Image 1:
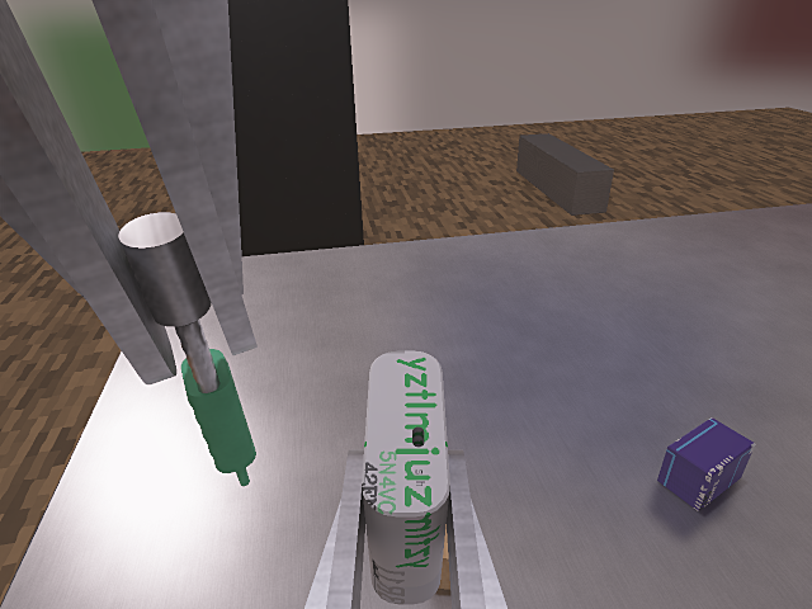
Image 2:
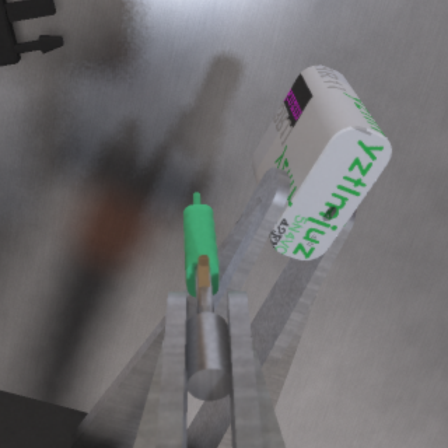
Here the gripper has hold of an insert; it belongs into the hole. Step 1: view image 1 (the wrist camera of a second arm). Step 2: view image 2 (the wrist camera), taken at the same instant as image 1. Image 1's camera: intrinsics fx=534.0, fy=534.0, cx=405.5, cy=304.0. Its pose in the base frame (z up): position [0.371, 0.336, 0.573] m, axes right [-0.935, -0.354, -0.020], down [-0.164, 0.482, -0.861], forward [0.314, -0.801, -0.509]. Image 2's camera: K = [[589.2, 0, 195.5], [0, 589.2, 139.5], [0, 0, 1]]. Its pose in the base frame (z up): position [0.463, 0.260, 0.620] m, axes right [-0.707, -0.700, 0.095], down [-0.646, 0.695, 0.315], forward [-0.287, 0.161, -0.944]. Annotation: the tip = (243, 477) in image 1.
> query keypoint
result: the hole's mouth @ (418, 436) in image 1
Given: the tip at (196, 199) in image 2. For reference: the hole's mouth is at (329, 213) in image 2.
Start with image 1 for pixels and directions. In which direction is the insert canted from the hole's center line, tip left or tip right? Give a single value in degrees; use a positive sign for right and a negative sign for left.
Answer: 0
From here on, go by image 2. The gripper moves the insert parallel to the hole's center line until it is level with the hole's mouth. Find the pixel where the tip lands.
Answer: (196, 198)
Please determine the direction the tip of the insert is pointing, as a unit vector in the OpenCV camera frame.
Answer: [-0.04, -0.47, 0.88]
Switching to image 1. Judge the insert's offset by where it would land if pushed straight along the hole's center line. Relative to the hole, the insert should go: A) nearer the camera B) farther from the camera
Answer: B
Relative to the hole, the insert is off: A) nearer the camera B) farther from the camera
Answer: A
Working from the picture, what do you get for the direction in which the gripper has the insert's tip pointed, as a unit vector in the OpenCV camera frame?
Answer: [0.00, 0.76, 0.65]
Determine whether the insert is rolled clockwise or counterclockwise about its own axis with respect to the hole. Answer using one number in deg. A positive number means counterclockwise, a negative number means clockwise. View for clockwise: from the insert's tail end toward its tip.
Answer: 26
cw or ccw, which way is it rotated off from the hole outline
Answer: ccw
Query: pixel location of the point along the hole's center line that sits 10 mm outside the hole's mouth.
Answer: (419, 399)
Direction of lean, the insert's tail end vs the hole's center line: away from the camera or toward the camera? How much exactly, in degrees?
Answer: 0 degrees
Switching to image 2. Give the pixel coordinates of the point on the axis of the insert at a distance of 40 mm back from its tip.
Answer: (207, 345)
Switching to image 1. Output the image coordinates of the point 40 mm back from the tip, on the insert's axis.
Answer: (173, 283)
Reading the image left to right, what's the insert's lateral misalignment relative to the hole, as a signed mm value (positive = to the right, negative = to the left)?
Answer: -29.5 mm
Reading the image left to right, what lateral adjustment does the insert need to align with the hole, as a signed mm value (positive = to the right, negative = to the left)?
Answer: +29.5 mm
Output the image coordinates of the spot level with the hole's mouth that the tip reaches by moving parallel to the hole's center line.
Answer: (243, 477)
